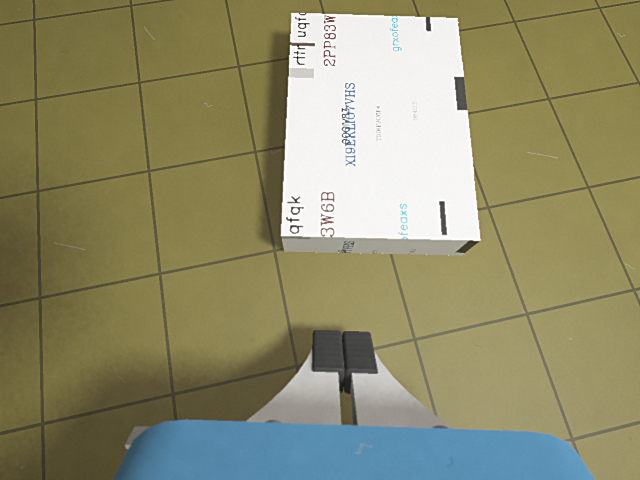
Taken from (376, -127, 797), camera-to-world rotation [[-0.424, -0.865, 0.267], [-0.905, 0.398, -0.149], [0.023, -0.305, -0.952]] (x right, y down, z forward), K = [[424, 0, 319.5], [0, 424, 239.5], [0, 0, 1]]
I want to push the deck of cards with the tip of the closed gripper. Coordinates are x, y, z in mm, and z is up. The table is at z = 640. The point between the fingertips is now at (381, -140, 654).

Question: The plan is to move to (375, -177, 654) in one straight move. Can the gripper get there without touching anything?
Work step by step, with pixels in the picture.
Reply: Path of the gripper's tip: (341, 341) to (444, 312)
Height above the table: 14 mm to 14 mm
Nothing is in the way.
Answer: Yes
